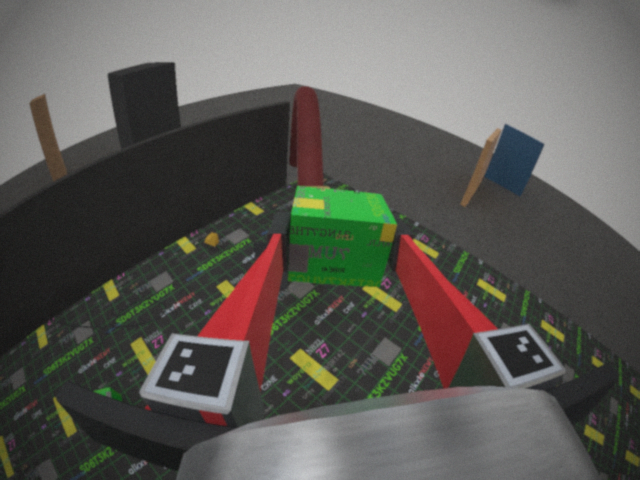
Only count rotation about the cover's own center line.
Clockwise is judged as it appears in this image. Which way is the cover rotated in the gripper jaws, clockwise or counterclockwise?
clockwise
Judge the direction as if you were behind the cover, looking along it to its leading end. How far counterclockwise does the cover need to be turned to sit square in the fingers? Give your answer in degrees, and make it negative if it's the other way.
5.0
